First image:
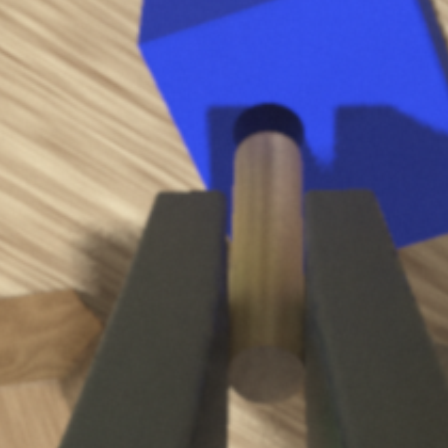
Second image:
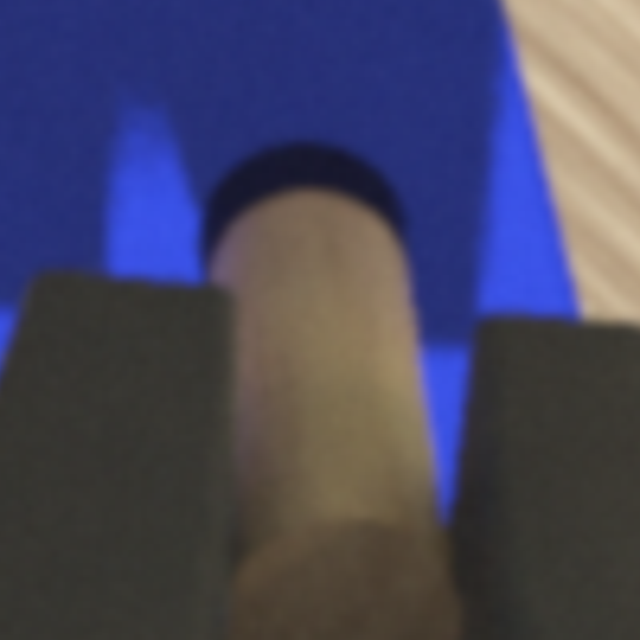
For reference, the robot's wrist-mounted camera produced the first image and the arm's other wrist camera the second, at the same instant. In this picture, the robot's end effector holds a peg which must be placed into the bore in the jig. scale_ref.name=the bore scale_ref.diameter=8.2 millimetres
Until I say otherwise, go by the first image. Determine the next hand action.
It's lined up and straight, so slide it straight in.

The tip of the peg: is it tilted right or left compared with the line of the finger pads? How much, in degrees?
1 deg right

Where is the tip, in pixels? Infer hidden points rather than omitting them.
(268, 160)

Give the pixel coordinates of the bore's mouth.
(268, 133)

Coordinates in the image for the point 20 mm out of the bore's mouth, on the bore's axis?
(270, 238)

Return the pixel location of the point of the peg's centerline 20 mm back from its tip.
(267, 271)

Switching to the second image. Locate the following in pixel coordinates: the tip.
(308, 287)

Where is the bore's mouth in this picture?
(303, 244)

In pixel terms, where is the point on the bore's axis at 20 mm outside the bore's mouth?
(312, 408)

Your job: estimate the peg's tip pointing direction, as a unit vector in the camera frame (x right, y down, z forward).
[-0.05, -0.33, 0.94]

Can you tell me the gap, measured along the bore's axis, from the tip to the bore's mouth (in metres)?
0.0055

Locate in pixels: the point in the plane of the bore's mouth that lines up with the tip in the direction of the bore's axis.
(306, 245)

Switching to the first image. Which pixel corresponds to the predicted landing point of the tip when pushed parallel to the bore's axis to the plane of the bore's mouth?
(267, 133)
